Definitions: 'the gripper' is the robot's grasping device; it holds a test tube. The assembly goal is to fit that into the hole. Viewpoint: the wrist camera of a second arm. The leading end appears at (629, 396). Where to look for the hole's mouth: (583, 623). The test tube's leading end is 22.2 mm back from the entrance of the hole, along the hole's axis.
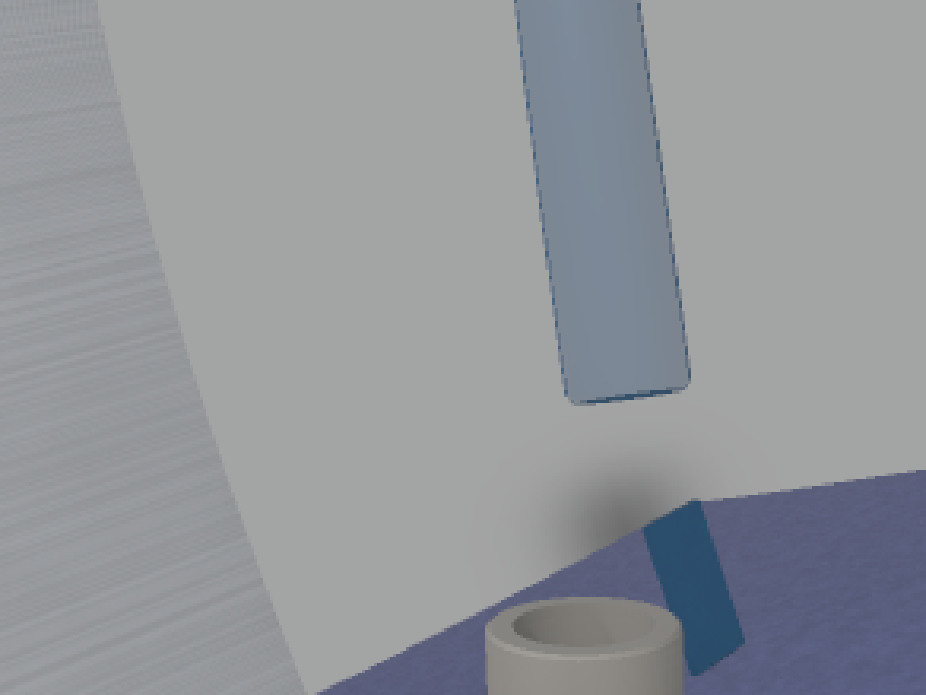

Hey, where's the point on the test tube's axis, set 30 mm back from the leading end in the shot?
(587, 80)
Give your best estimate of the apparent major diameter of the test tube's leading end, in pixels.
115 px
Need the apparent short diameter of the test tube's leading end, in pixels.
6 px
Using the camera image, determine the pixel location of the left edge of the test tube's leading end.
(572, 404)
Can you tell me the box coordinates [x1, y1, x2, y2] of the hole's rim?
[512, 602, 654, 646]
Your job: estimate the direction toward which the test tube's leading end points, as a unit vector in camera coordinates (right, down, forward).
[0.14, 0.99, 0.01]
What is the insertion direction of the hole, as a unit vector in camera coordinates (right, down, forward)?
[0.00, 1.00, 0.07]
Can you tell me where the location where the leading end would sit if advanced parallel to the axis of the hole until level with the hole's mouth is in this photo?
(632, 625)
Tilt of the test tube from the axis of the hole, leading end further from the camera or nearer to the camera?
nearer
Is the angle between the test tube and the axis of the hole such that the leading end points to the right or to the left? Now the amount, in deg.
right, 7°
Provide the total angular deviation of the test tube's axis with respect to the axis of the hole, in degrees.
8°
